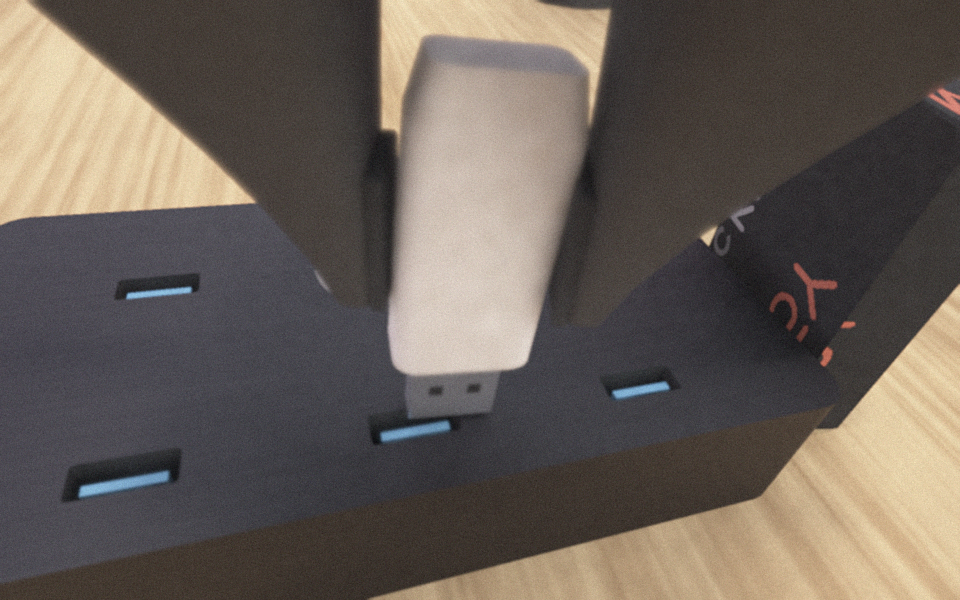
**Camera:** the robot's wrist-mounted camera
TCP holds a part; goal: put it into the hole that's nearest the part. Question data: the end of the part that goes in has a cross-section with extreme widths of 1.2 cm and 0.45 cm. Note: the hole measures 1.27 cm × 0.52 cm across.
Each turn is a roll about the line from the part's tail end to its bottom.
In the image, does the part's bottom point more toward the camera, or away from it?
Away
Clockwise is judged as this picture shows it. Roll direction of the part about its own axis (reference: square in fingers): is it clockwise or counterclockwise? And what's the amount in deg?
15° counterclockwise
